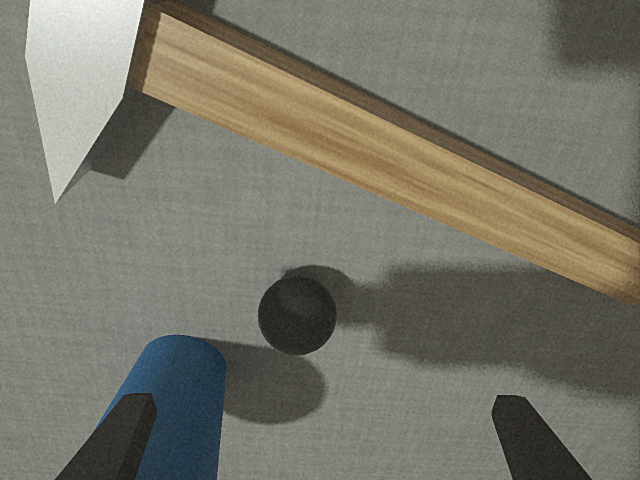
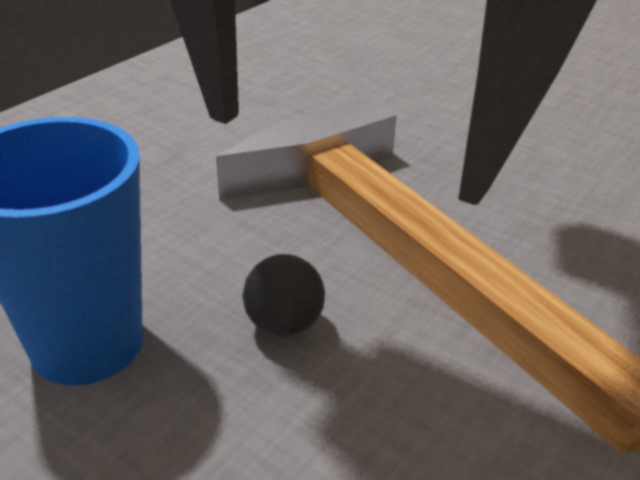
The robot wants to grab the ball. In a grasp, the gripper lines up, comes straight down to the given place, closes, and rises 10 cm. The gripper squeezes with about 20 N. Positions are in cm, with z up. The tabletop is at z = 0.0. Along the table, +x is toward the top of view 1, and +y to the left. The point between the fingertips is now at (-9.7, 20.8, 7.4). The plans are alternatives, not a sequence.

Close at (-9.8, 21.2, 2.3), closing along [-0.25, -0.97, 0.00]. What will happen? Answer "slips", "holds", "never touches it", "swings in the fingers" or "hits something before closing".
never touches it

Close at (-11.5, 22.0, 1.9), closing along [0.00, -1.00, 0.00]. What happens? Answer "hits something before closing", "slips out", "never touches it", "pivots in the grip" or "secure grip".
secure grip

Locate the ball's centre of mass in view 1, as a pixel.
(297, 314)

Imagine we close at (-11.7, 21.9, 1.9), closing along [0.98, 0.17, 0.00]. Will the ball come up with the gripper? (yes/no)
yes

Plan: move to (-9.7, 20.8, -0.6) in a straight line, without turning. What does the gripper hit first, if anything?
The table
